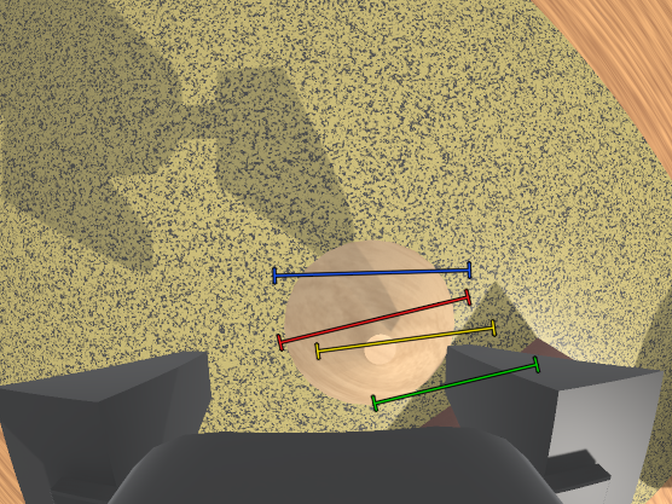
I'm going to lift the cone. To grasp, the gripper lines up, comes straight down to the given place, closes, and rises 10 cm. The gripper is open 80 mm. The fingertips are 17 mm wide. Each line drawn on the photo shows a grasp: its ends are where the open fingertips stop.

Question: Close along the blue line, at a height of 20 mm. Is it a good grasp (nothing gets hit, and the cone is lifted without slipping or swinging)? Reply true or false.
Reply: false
